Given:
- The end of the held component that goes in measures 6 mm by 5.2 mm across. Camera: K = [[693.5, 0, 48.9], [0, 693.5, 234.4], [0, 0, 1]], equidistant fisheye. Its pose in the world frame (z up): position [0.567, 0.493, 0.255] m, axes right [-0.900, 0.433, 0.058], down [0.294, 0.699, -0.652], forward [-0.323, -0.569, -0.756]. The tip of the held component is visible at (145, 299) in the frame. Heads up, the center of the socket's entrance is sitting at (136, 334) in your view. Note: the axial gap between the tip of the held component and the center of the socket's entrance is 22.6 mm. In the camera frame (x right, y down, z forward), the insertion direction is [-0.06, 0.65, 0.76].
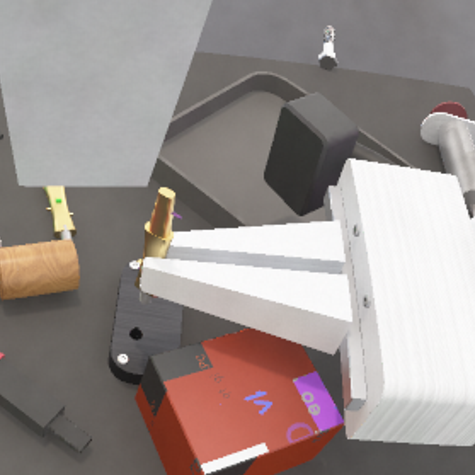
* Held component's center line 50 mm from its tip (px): (162, 213)
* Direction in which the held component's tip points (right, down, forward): [-0.02, 0.67, 0.74]
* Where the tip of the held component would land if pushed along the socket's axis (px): (136, 330)
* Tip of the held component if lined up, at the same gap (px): (144, 304)
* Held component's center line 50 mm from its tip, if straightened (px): (168, 216)

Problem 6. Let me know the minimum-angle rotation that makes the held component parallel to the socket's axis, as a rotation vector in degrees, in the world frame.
[-2, -1, 0]

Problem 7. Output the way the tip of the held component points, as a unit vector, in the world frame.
[-0.03, 0.04, -1.00]

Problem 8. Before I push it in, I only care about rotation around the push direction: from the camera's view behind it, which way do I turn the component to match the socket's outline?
Counterclockwise

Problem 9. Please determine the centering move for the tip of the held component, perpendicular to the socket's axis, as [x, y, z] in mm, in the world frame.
[1.3, 1.9, 0.0]

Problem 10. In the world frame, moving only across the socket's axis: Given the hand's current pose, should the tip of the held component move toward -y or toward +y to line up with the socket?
+y

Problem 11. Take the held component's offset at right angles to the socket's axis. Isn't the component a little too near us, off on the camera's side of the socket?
No

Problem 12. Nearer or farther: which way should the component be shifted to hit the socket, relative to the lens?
Nearer
